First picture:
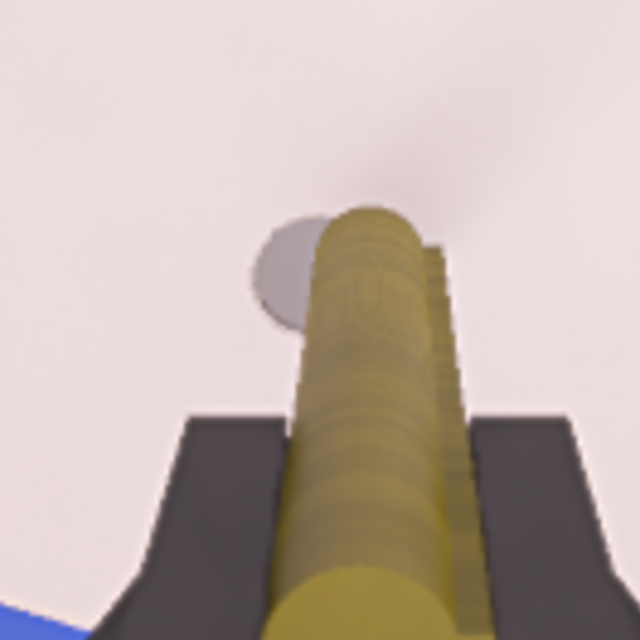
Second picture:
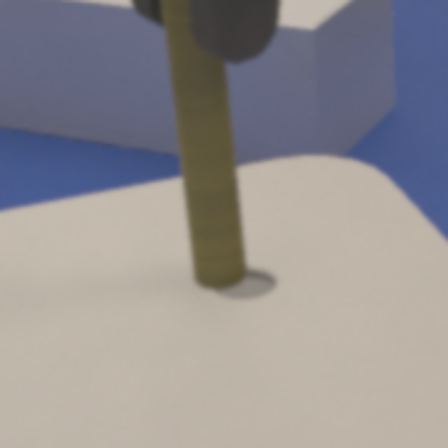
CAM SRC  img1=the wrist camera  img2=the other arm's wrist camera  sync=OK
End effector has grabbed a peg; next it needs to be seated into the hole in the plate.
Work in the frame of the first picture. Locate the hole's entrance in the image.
(317, 278)

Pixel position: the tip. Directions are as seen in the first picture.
(370, 259)

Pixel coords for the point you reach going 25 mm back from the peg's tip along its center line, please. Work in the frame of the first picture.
(367, 378)

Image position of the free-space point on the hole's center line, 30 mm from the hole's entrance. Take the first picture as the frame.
(350, 490)

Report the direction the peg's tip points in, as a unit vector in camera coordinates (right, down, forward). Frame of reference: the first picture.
[-0.01, -0.16, 0.99]

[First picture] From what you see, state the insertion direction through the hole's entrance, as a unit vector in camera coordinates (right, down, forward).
[-0.09, -0.26, 0.96]

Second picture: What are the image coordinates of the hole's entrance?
(245, 282)

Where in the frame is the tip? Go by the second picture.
(220, 274)

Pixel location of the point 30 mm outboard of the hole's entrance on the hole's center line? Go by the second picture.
(231, 74)

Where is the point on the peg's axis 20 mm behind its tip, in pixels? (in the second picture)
(206, 147)

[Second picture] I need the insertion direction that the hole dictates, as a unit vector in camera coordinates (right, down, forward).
[0.04, 0.95, 0.31]

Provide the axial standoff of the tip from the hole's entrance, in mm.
0.6

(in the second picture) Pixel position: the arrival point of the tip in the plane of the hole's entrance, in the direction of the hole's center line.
(220, 278)

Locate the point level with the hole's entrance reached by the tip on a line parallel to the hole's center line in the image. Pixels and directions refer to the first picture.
(369, 256)

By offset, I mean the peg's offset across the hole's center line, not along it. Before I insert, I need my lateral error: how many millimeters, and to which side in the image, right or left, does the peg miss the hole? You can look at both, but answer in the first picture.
3.6 mm, right

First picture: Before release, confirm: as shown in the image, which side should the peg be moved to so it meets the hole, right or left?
Left

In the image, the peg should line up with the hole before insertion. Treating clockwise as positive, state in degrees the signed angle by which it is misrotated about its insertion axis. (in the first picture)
-23°

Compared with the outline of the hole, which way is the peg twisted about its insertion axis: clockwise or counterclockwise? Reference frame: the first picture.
It's twisted counterclockwise.

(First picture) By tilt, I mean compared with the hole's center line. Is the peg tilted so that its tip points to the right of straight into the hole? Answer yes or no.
yes

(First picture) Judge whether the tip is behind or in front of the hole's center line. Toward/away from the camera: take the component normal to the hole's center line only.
in front

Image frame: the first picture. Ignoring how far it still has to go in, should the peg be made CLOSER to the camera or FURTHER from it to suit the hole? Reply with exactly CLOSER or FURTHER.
FURTHER

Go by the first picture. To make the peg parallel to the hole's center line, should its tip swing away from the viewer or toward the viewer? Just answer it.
toward

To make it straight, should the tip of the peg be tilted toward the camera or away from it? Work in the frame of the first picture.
The tip should be tilted 7° toward the camera.
